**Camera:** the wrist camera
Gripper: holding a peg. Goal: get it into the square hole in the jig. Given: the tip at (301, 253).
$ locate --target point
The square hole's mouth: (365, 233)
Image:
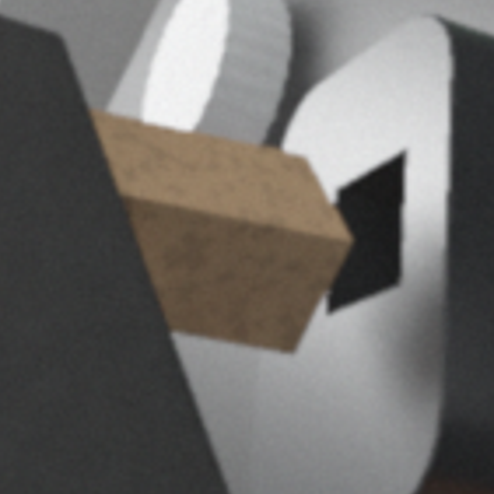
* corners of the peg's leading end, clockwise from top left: (307, 155), (352, 241), (294, 355), (256, 262)
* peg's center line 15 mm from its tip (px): (171, 226)
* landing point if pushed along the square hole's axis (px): (363, 272)
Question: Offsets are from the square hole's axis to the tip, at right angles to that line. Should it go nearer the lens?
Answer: No
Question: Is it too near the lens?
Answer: Yes
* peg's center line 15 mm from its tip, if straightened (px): (173, 213)
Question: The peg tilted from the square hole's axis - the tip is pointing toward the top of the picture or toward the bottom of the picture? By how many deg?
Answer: up, 5°
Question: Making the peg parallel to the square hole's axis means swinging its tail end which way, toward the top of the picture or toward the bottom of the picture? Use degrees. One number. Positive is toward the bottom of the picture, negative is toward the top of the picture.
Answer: -5
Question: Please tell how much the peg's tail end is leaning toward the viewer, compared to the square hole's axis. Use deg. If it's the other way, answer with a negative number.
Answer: +2
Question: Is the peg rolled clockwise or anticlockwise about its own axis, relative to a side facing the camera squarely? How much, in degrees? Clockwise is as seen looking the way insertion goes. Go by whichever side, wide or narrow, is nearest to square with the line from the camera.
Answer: clockwise, 34°
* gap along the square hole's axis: 7.4 mm
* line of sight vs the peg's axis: 63°
